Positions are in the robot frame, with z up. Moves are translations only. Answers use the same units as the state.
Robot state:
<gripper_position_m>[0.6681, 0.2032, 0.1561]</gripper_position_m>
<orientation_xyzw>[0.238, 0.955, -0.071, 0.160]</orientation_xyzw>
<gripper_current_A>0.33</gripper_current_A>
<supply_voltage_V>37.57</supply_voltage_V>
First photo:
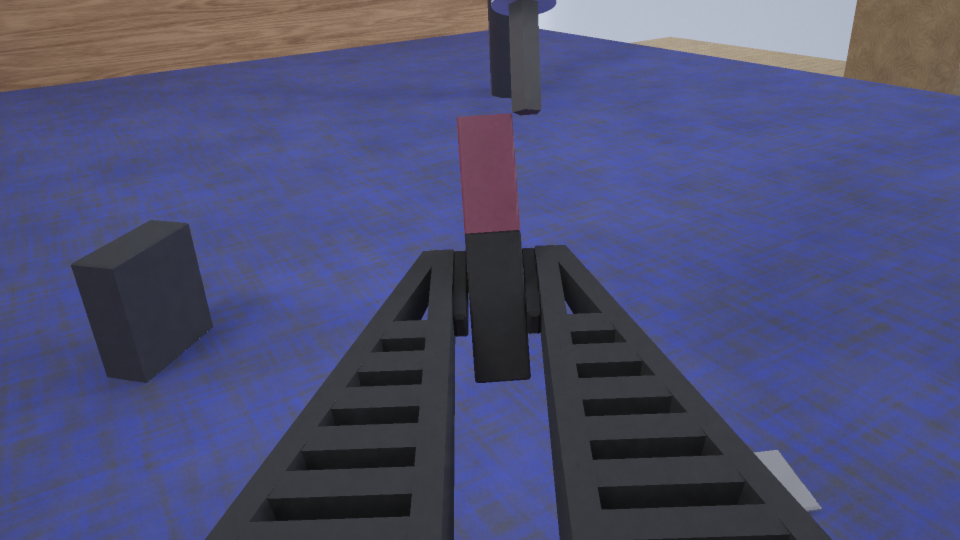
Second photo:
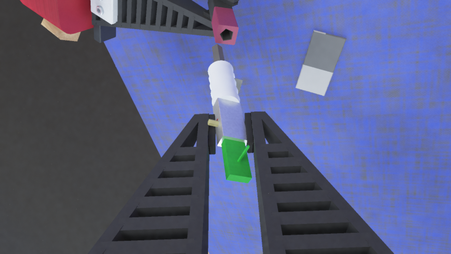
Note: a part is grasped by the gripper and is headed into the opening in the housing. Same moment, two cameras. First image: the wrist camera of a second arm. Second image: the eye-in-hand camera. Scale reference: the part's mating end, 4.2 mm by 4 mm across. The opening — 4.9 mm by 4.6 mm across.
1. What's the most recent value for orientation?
[0.238, 0.955, -0.071, 0.160]
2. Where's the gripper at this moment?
[0.6681, 0.2032, 0.1561]
